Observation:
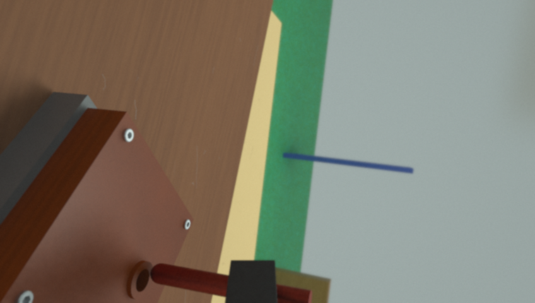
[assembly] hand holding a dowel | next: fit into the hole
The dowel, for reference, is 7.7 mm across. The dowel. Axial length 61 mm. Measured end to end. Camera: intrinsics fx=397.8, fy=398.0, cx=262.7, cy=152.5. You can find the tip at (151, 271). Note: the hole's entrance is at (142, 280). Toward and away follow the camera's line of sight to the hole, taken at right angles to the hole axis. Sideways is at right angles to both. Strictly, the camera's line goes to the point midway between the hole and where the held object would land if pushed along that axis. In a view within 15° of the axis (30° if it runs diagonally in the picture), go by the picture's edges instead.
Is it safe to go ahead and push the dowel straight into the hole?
No. Tilt the dowel's tail end 2° down in the image, pivoting on its tip. Shift the dowel 3.7 mm down in the image and 2.4 mm toward the camera. Then guide it straight in.

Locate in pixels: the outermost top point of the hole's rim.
(146, 268)

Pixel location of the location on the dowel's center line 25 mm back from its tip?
(212, 283)

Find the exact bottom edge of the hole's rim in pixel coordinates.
(139, 292)

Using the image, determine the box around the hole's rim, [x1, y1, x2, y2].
[135, 268, 149, 292]

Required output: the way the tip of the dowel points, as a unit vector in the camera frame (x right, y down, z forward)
[-0.96, -0.08, 0.27]

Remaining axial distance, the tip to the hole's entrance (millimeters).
1.2 mm

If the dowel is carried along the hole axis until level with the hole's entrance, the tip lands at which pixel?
(149, 271)

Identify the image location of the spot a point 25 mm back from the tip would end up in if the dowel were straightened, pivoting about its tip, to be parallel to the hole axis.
(211, 286)
